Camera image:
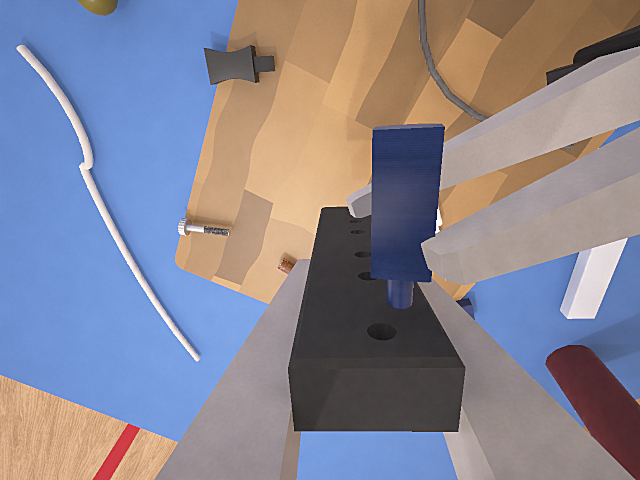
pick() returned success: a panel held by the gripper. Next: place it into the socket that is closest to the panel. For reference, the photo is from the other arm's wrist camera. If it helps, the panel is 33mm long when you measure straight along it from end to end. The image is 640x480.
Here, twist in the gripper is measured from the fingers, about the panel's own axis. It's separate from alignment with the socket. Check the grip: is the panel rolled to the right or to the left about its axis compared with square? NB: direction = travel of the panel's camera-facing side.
Left
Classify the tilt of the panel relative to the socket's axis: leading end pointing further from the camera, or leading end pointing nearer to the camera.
Further
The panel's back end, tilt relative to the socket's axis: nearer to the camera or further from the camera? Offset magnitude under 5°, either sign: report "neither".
neither
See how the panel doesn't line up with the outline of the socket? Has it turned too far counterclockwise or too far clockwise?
clockwise
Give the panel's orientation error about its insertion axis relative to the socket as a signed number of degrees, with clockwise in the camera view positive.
12°
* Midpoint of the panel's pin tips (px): (400, 273)
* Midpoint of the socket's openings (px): (373, 299)
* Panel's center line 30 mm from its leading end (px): (407, 138)
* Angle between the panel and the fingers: 72°
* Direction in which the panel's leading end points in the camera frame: [0.05, 0.94, 0.35]
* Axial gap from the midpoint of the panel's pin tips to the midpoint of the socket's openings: 7.0 mm
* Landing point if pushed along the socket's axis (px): (399, 300)
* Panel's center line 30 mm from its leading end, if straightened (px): (404, 138)
